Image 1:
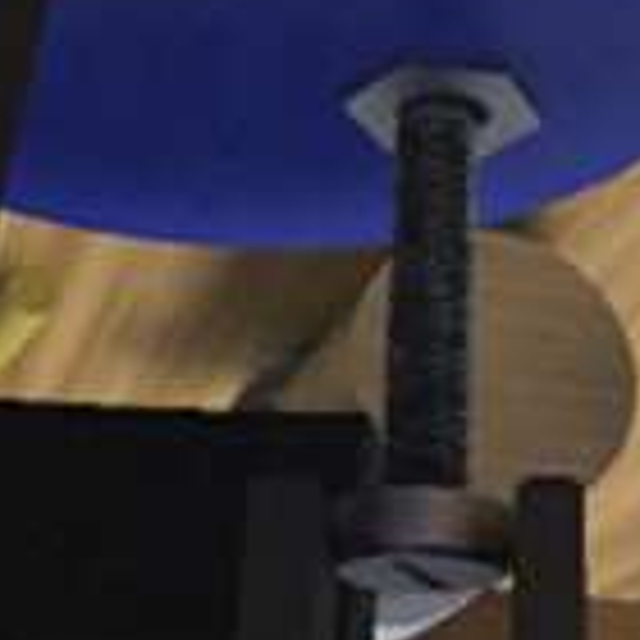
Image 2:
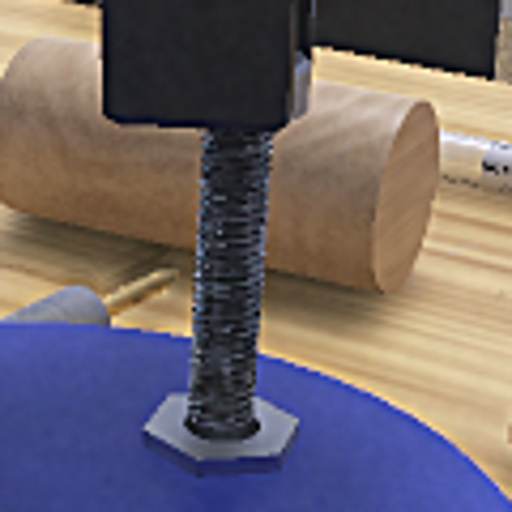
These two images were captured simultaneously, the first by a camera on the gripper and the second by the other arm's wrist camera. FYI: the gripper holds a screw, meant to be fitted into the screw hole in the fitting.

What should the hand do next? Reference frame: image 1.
It's lined up and straight, so guide it straight in.
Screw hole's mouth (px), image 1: (443, 114)
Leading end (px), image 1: (437, 126)
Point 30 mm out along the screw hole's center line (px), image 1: (426, 523)
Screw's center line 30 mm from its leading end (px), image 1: (422, 537)
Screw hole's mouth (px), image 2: (222, 424)
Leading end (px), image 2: (220, 415)
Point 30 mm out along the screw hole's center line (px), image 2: (242, 96)
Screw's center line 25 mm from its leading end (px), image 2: (236, 142)
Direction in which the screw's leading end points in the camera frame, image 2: [-0.04, 0.93, 0.36]
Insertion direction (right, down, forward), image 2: [-0.04, 0.93, 0.36]
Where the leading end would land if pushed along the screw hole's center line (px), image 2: (219, 425)
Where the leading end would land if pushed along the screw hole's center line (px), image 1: (438, 113)
